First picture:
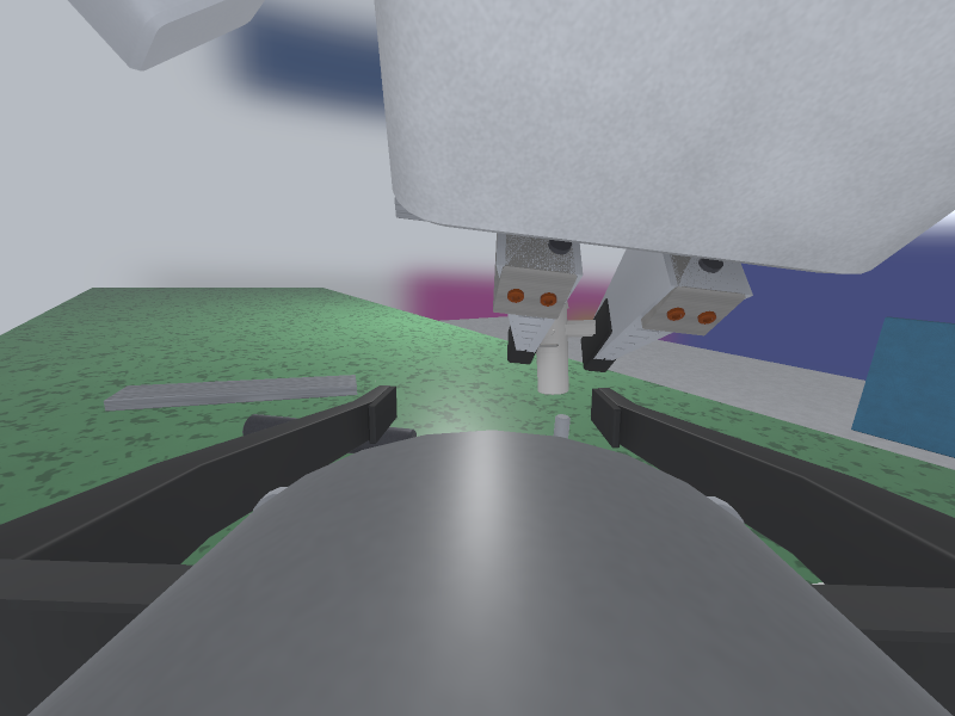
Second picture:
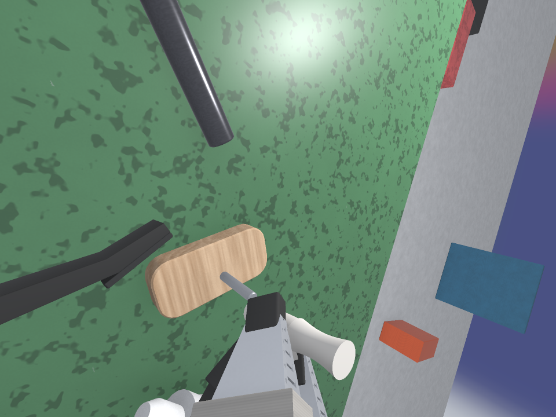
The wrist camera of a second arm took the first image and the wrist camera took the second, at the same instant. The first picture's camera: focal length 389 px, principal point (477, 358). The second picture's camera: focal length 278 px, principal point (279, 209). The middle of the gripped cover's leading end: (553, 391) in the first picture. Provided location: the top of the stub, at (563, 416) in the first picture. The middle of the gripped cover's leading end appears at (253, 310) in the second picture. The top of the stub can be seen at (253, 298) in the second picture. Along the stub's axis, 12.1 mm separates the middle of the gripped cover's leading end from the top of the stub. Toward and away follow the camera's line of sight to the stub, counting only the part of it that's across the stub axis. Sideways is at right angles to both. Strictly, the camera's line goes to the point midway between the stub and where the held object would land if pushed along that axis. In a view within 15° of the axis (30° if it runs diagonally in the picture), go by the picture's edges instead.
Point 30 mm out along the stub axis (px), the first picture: (571, 340)
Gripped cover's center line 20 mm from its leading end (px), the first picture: (551, 336)
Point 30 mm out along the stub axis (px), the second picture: (291, 326)
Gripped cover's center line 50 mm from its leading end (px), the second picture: (338, 356)
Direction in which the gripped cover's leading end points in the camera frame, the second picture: [-0.65, -0.04, 0.76]
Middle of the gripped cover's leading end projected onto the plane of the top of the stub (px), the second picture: (239, 299)
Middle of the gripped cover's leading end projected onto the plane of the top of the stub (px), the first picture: (550, 421)
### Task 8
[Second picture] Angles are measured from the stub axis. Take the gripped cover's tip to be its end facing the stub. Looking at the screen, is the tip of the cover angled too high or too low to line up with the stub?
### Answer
Too low
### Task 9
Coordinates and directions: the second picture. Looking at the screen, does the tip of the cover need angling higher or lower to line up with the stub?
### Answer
Higher
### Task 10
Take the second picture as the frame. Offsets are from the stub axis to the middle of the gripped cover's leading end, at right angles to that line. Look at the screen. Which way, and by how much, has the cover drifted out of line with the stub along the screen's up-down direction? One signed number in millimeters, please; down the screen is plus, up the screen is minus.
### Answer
+4.8 mm
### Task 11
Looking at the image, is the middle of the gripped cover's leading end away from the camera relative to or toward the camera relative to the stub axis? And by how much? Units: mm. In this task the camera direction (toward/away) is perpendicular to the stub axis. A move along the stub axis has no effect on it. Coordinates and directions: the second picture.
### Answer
Toward, 6.9 mm
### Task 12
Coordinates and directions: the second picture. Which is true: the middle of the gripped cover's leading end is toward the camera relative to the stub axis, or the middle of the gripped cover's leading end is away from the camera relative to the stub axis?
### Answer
Toward
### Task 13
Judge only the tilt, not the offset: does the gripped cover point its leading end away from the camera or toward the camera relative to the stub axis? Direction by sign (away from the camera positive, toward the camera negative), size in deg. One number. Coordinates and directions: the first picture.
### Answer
-4
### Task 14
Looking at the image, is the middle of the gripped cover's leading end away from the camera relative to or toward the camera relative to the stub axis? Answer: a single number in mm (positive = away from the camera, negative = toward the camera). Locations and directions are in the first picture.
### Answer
-7.2
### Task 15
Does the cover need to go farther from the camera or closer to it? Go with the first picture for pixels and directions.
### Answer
Farther from the camera, by 7.2 mm.
